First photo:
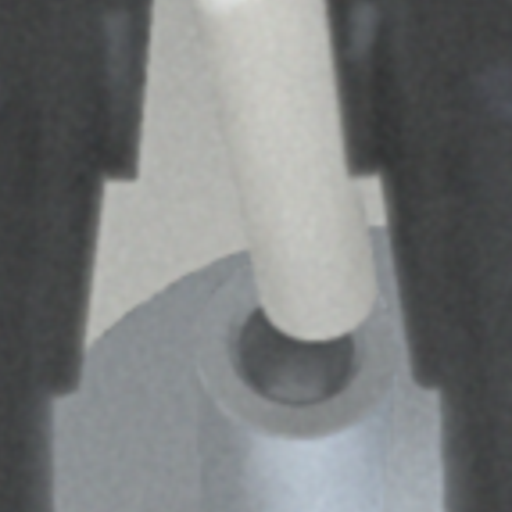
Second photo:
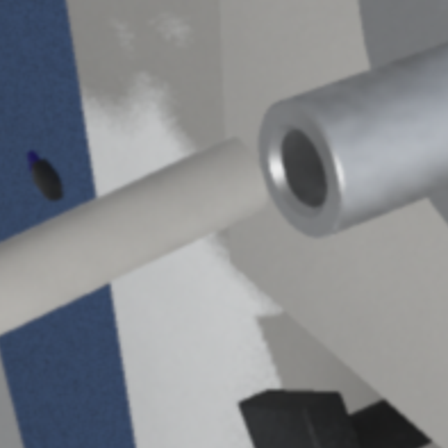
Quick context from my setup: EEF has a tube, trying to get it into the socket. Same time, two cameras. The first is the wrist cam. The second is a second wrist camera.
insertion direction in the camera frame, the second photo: [0.91, -0.35, 0.23]
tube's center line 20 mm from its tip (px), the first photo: (292, 156)
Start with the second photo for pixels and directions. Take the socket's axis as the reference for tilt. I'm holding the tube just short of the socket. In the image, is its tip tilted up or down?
Up
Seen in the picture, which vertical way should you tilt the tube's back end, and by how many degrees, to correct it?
Up, 5°
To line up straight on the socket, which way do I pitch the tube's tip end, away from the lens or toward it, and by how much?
Away from the lens, 7°
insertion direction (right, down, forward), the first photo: [0.02, 0.72, 0.69]
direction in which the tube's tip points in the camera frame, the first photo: [0.16, 0.76, 0.64]
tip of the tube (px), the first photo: (318, 289)
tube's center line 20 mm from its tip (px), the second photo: (119, 232)
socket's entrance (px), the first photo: (296, 340)
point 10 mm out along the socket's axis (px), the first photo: (297, 286)
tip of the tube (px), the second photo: (245, 172)
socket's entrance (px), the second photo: (297, 171)
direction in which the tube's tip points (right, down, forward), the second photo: [0.90, -0.43, 0.10]
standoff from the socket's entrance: 8 mm
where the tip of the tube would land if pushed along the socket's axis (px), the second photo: (292, 155)
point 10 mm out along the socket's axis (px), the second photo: (236, 194)
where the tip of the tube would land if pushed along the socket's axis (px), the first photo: (316, 330)
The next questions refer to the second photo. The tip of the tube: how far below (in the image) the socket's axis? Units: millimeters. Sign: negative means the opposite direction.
-2
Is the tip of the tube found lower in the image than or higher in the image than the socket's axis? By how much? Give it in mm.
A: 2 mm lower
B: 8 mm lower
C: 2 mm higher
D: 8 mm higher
C
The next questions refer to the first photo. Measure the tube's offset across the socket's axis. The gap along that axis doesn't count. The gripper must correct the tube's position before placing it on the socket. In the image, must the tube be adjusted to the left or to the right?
To the left
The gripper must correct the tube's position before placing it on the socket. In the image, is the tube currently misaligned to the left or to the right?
To the right
